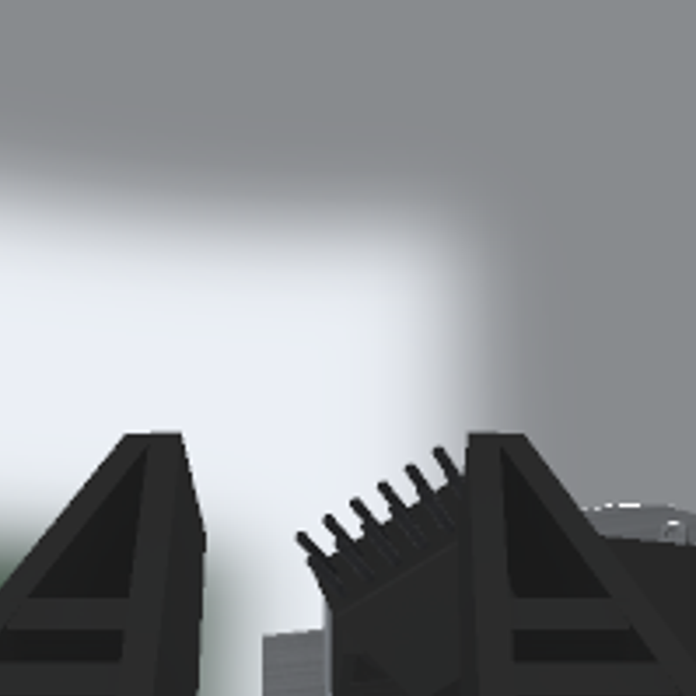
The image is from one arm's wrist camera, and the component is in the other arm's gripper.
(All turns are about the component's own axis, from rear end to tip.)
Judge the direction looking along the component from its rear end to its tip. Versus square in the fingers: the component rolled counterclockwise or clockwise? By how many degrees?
28 degrees clockwise
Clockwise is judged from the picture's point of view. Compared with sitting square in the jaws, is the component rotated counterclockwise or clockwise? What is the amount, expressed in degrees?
28 degrees counterclockwise
